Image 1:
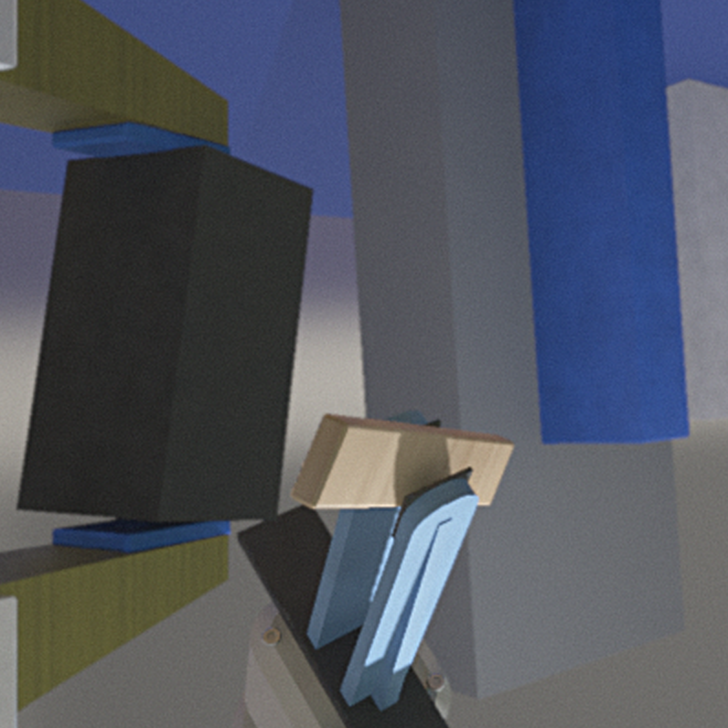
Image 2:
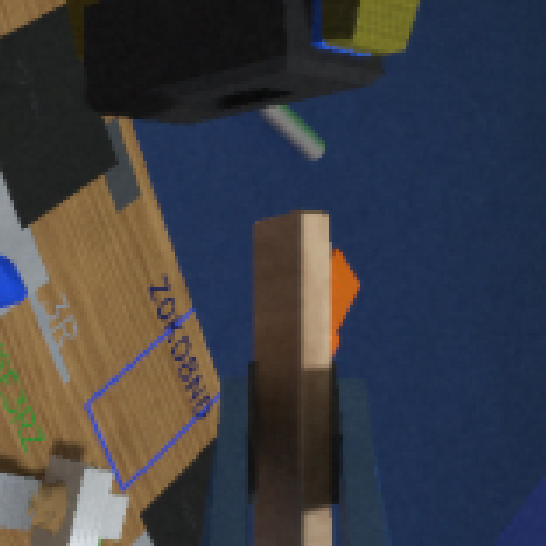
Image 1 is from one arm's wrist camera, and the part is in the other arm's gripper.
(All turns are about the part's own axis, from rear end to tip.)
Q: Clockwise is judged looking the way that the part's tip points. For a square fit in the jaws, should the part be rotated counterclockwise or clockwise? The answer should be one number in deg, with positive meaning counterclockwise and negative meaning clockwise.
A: 29
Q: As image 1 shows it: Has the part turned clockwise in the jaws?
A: No
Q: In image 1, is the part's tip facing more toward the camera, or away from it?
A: Toward
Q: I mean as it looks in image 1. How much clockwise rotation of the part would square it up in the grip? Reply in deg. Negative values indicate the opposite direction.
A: 29
